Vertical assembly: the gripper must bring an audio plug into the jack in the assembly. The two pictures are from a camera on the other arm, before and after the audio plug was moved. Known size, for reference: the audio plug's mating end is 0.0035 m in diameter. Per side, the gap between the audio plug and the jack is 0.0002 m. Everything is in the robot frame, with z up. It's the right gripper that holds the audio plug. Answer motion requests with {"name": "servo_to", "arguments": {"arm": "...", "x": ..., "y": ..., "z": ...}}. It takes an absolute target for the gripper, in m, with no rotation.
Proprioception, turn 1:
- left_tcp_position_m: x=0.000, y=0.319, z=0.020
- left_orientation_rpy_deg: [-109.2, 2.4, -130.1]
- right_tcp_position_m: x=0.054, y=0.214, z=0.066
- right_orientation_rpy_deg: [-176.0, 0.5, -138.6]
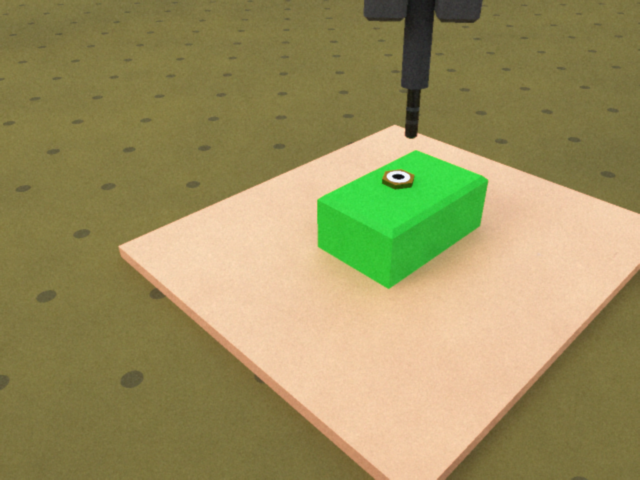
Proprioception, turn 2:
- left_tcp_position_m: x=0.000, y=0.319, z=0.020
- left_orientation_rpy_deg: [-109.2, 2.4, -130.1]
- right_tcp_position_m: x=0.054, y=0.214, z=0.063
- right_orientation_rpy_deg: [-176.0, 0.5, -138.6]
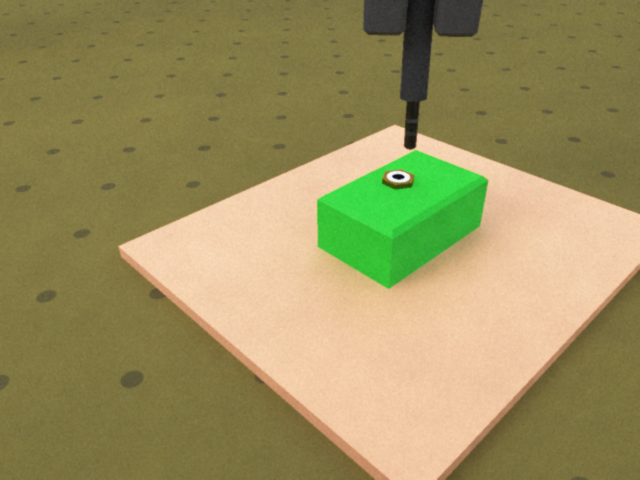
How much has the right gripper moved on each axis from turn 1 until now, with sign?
x=0.000, y=0.000, z=-0.003

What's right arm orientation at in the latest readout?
[-176.0, 0.5, -138.6]

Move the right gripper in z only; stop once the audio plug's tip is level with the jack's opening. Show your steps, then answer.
Now at x=0.054, y=0.214, z=0.063
Move by x=0.000, y=0.000, z=-0.008
x: 0.054 + 0.000 = 0.054
y: 0.214 + 0.000 = 0.214
z: 0.063 - 0.008 = 0.055
Answer: {"name": "servo_to", "arguments": {"arm": "right", "x": 0.054, "y": 0.214, "z": 0.055}}
